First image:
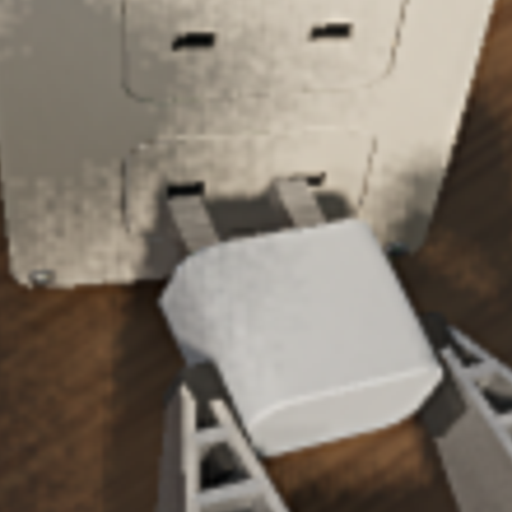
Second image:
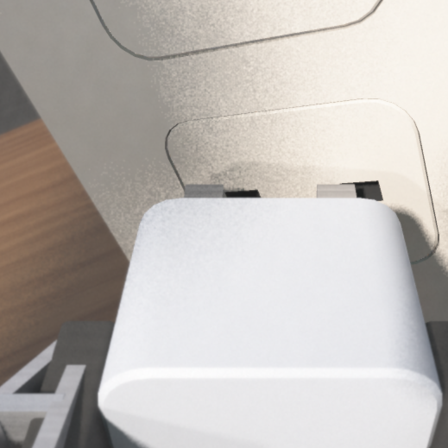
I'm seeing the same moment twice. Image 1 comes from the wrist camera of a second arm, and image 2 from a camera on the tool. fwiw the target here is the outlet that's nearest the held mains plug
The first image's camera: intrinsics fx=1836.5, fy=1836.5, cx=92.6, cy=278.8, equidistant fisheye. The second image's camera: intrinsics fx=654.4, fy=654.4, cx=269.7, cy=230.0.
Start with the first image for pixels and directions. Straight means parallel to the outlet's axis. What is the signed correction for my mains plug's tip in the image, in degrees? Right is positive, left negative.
16.0°
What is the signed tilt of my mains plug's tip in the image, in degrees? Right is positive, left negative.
-16.0°
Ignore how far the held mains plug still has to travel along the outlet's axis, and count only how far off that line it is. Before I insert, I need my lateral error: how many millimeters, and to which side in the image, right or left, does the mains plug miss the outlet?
2.8 mm, left
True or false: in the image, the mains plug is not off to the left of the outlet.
False
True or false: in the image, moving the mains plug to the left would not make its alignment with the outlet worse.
False
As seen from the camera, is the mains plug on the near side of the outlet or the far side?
near
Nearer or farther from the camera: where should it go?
farther
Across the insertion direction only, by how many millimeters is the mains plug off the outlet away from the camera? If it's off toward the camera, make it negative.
-4.8 mm
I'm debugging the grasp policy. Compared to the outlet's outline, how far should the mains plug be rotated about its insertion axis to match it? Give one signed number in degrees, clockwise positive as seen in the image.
-17.4°
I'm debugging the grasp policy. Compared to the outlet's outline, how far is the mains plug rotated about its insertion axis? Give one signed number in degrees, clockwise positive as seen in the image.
17.4°
